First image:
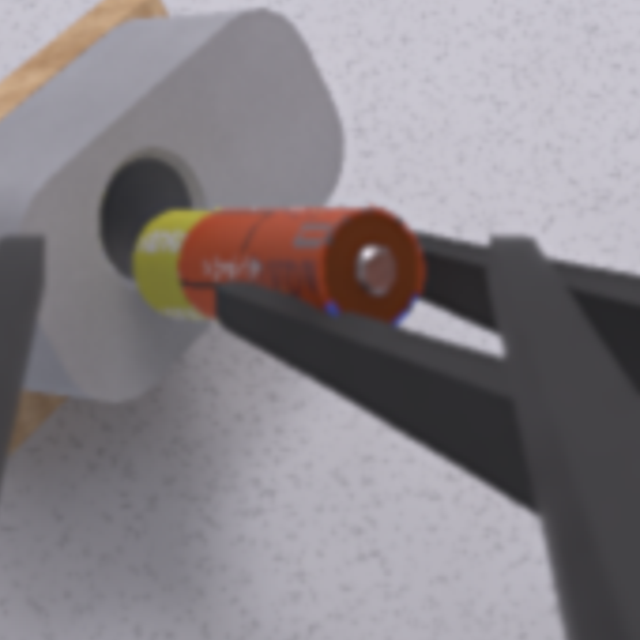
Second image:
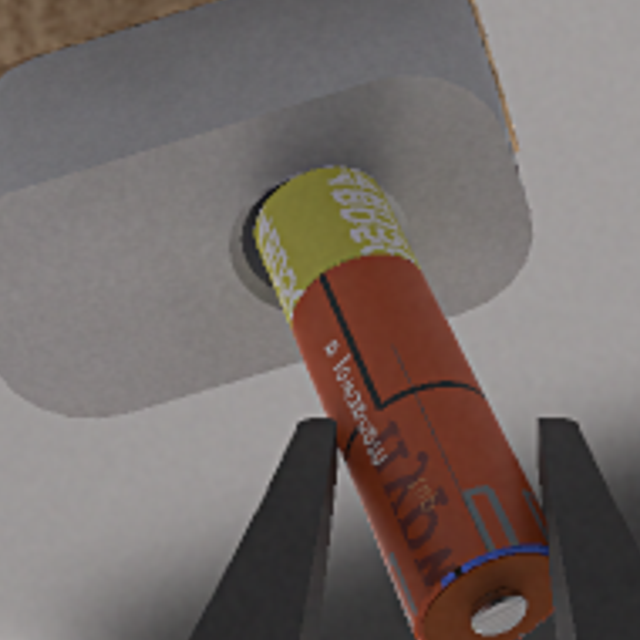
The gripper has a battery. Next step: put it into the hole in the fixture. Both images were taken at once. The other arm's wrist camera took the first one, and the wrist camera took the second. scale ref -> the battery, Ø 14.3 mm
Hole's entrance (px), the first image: (153, 220)
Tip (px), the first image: (179, 263)
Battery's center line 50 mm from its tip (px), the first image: (372, 269)
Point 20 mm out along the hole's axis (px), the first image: (253, 223)
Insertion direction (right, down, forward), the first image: [-0.70, 0.13, 0.71]
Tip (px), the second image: (319, 216)
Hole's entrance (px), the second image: (320, 245)
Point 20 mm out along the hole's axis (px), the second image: (330, 368)
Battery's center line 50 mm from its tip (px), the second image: (495, 605)
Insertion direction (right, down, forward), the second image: [-0.11, -0.52, 0.85]
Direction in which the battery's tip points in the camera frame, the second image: [-0.35, -0.58, 0.73]
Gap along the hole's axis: 3.1 mm
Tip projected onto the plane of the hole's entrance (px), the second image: (317, 199)
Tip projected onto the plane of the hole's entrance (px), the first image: (164, 262)

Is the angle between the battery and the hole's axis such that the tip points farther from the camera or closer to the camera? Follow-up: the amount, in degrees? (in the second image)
Closer, 7°

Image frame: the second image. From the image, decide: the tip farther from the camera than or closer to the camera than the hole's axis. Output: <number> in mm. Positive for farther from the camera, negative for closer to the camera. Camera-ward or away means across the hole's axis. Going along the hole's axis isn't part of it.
-6.2

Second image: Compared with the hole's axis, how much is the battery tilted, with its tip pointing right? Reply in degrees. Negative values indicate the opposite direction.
-14
